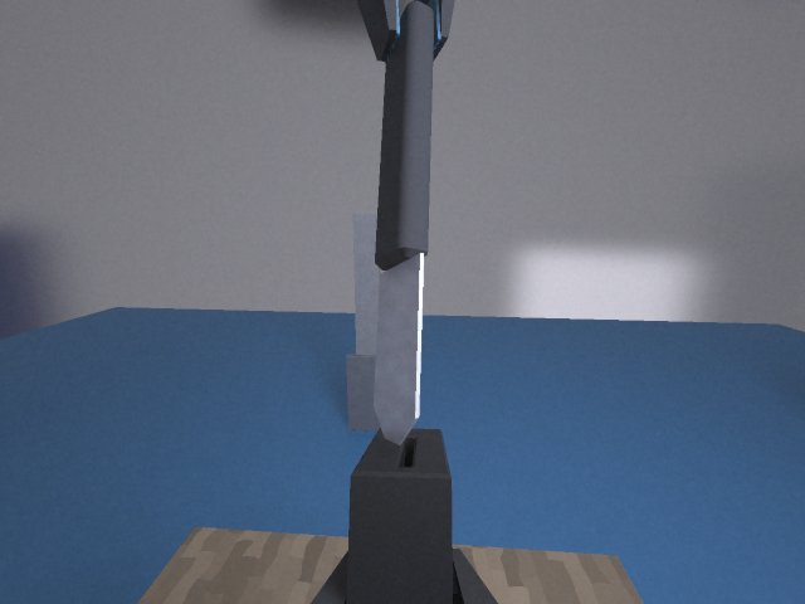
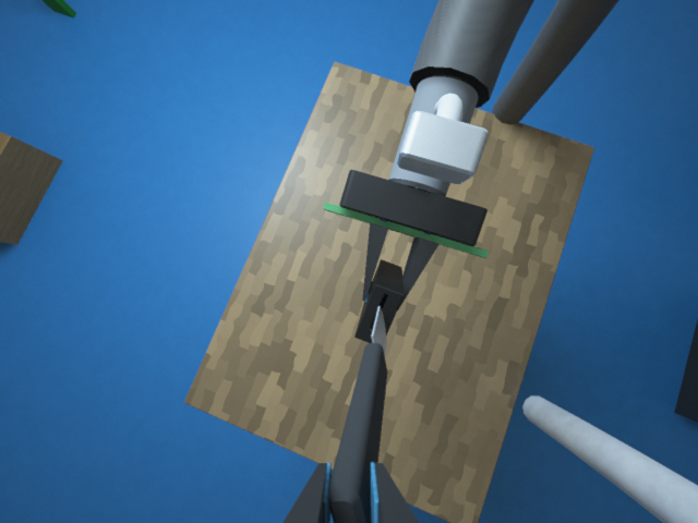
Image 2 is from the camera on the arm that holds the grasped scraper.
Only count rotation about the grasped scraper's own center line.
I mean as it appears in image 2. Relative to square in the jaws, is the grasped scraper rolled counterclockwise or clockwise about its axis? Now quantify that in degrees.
11 degrees counterclockwise

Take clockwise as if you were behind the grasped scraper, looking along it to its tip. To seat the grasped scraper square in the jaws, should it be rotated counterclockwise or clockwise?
clockwise

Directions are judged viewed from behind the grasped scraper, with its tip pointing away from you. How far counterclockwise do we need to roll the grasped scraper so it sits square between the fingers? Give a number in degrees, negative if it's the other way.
-11

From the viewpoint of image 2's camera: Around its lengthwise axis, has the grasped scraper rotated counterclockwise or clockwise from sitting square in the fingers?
counterclockwise
